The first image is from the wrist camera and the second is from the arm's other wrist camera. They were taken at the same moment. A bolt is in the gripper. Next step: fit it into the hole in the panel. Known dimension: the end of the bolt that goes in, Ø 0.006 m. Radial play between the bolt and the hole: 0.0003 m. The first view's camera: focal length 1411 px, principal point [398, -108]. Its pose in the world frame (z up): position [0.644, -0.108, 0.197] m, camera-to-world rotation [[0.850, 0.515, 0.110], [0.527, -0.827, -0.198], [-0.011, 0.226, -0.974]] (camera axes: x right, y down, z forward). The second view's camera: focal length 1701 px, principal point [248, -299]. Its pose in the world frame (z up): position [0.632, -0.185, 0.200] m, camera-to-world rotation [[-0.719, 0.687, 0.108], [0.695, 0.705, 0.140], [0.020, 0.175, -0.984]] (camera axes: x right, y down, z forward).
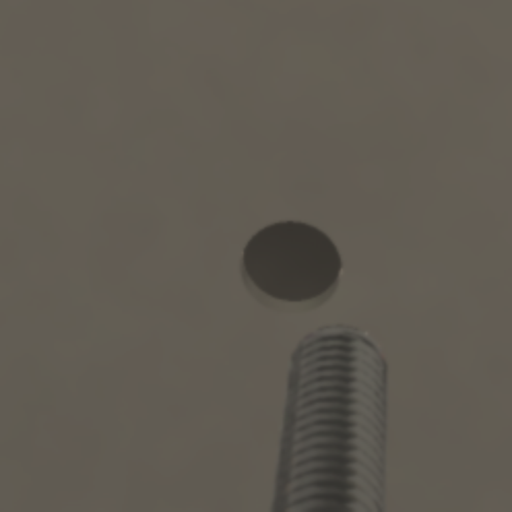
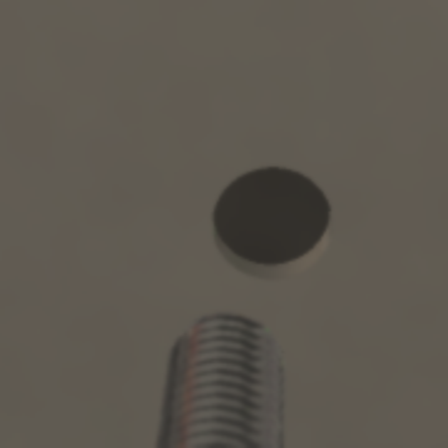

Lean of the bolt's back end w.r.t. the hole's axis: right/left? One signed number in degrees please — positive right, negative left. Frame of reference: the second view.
-3

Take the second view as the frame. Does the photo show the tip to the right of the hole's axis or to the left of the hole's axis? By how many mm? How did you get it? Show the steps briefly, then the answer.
Tip at [226, 363], hole at [272, 223]
Gap along the axis ≈ 8.7 mm
Pushed straight in, it lands at [225, 275]
Its miss has a component of 48.7 px left
Scale that way ≈ 18.16 px/mm
Offset = 48.7 / 18.16 = 2.7 mm
Final answer: Left, 2.7 mm

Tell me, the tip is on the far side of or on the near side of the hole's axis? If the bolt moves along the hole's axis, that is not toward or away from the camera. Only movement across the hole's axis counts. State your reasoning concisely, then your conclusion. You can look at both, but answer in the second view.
The second view: tip at [226, 363], hole at [272, 223]
The first view: tip at [338, 365], hole at [291, 267]
Let g be the gap along the axis, d the offset away from the second view's camera, and s the offset to the right in the second view
s ≈ -2.7 mm
In the second view it looks 6.5 mm out along the axis: 0.46 g + 0.89 d + 0.03 s = 6.5
In the first view it looks 5.1 mm out along the axis: 0.47 g - 0.39 d - 0.79 s = 5.1
Solving: g = 8.7 mm, d = 2.9 mm
Final answer: Far side

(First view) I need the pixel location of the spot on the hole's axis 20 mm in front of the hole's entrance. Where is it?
[258, 455]

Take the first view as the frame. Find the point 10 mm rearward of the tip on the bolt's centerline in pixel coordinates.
[330, 479]

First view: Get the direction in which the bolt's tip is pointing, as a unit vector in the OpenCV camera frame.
[0.00, -0.28, 0.96]

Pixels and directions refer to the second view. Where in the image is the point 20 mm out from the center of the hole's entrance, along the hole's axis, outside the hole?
[287, 444]

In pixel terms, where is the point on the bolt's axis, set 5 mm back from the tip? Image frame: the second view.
[221, 421]

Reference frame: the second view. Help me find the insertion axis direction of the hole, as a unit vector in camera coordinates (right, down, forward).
[-0.02, -0.18, 0.98]

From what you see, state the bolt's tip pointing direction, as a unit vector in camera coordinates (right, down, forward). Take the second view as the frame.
[0.03, -0.17, 0.98]

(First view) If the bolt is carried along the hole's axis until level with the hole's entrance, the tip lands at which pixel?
[345, 292]

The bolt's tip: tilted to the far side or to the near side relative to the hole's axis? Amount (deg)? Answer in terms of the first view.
Near side, 3°

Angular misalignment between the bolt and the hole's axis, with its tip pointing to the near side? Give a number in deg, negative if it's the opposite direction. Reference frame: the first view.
3
